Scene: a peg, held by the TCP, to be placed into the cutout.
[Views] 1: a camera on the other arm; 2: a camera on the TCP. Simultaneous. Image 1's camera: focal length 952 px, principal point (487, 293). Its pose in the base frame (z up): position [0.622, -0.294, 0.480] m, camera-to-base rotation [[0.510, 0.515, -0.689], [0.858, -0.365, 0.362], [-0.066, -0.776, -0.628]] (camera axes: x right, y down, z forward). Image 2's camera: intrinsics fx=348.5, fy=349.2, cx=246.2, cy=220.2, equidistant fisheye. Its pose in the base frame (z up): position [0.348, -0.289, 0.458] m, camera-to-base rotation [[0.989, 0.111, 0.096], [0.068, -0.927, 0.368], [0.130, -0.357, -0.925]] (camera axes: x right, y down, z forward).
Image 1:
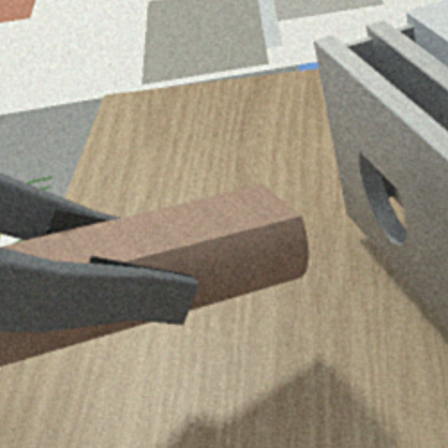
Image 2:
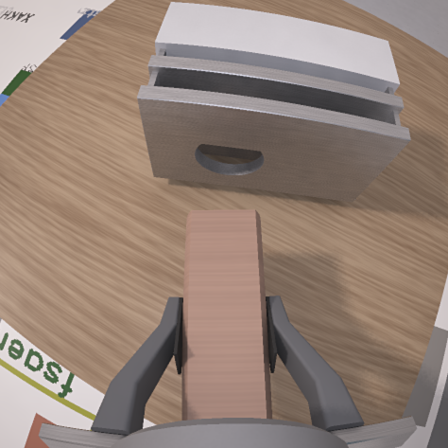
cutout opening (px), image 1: (382, 195)
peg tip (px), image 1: (284, 227)
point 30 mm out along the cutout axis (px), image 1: (303, 224)
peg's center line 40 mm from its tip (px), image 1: (167, 258)
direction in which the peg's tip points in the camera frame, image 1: [0.81, -0.28, 0.52]
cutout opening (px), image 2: (229, 158)
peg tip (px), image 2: (223, 221)
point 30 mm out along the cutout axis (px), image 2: (223, 209)
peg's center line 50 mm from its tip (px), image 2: (224, 322)
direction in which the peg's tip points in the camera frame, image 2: [-0.04, -0.86, 0.50]
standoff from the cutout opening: 36.8 mm
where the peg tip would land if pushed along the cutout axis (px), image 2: (230, 156)
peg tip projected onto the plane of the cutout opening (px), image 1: (382, 192)

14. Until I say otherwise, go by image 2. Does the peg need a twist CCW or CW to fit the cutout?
It needs a 5° twist CW.

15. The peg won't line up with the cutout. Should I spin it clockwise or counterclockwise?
Spin it 5° clockwise.

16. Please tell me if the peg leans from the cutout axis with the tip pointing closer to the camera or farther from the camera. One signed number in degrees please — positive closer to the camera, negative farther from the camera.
-9

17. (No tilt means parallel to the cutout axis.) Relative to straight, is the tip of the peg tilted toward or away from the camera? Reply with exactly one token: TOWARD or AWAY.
AWAY

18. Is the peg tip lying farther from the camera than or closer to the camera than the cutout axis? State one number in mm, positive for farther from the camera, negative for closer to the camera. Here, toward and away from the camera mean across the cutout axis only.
-1.9

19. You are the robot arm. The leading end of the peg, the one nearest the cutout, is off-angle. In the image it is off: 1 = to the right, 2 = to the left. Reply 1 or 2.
2

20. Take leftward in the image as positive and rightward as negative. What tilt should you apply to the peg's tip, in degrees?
-5°

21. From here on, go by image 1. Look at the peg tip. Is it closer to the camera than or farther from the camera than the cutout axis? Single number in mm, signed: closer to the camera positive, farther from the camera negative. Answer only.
1.6

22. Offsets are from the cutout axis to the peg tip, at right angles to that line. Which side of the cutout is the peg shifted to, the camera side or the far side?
The camera side, 1.6 mm.
